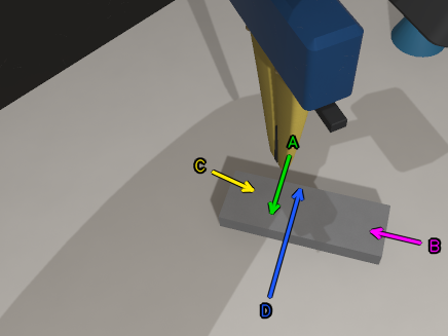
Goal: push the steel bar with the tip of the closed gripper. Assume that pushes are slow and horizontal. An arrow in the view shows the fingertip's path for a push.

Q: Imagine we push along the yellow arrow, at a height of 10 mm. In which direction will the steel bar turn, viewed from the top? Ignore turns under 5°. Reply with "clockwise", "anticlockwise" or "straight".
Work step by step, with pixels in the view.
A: The push goes from (213, 172) to (252, 189).
In the view, it goes mostly right.
The center of mass is at (304, 215).
The push's line passes through the center of mass.
Pushing right, through the center of mass, slides it with almost no turn.
Answer: straight
